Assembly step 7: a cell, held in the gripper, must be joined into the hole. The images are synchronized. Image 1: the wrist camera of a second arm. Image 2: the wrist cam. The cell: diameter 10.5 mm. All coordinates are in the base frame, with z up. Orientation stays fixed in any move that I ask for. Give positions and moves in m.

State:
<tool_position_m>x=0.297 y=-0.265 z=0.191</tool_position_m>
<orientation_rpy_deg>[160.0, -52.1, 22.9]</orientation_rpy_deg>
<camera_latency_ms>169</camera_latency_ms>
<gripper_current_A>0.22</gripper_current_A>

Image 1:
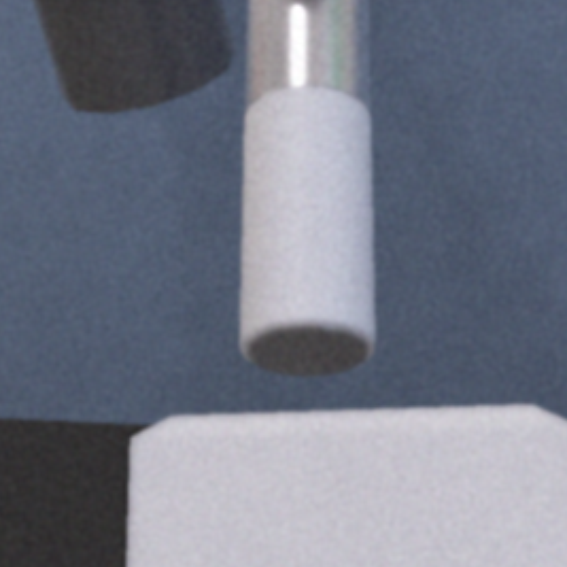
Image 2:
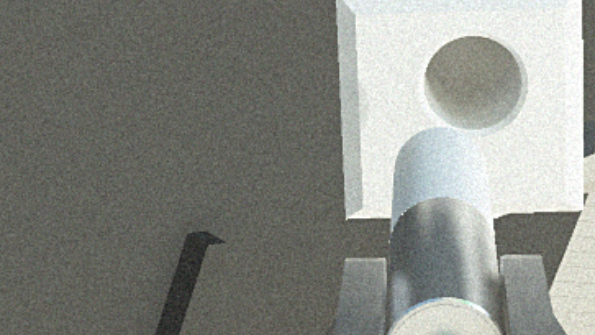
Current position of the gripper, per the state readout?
x=0.297 y=-0.265 z=0.191

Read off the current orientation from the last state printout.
[160.0, -52.1, 22.9]

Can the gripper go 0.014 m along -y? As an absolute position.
x=0.297 y=-0.279 z=0.191
